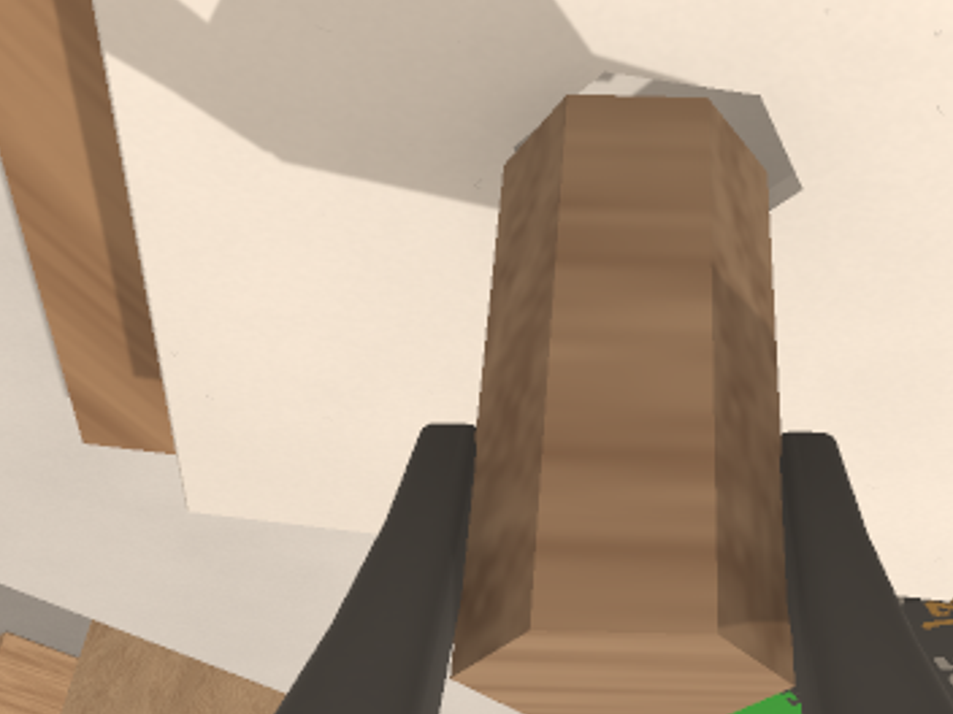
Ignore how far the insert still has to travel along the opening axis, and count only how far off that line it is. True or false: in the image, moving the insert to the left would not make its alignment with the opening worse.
False
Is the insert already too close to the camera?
Yes
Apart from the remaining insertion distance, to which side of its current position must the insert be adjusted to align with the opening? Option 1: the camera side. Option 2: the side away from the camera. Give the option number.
2
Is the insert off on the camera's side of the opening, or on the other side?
the camera's side
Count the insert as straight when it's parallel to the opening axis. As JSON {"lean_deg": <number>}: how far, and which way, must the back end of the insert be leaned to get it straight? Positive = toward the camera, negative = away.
{"lean_deg": 3}
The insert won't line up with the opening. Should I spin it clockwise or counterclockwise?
Spin it 8° clockwise.
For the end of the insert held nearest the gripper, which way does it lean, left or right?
right
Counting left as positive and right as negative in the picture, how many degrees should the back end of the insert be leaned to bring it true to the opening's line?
2°
